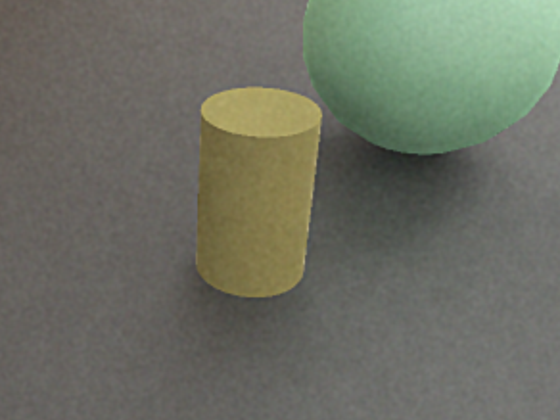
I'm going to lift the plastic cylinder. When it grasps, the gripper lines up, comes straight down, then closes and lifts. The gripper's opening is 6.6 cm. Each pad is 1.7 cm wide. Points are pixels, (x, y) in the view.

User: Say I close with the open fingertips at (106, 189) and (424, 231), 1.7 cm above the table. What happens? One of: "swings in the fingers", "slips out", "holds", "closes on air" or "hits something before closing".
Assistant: holds
